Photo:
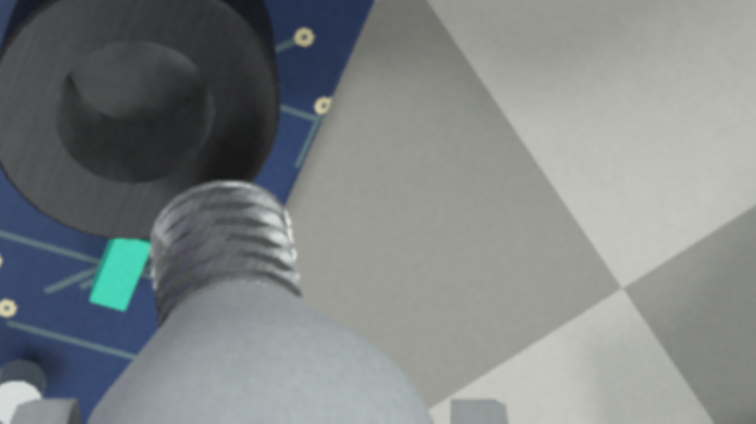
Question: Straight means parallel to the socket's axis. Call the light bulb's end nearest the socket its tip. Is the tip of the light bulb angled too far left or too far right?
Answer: Too far left
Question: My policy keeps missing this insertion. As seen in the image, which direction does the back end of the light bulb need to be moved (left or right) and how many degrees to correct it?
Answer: Left, 6.1 degrees
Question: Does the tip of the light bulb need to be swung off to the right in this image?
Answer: Yes.
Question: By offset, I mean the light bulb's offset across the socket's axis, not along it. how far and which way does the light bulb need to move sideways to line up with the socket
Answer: 7.6 mm left
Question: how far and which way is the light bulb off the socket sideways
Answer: 7.6 mm right
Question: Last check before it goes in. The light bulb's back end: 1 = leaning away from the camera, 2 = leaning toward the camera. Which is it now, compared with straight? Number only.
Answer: 1
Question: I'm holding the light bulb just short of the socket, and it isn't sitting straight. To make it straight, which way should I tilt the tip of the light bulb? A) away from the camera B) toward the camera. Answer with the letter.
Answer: A
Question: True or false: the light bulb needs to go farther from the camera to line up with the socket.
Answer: False
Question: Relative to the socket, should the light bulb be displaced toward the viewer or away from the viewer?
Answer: Toward the viewer
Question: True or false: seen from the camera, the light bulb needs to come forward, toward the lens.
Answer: True
